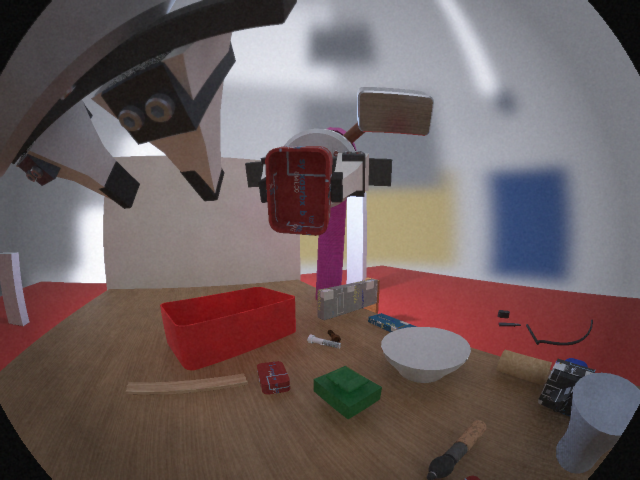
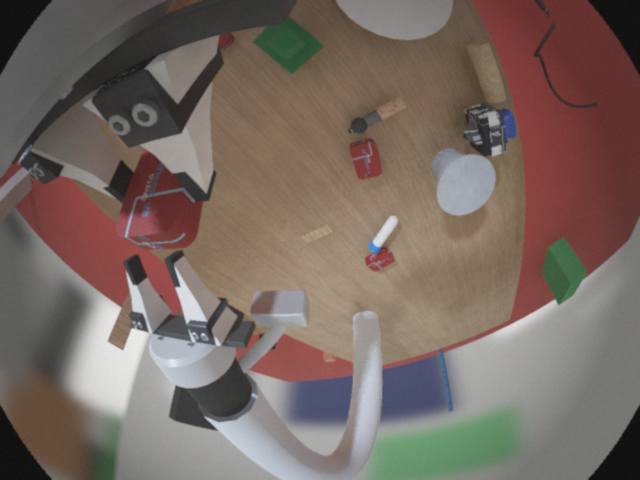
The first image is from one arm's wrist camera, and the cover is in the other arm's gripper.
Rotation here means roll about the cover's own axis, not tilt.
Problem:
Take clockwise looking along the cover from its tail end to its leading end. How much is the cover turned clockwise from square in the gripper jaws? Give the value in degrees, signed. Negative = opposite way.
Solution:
-3
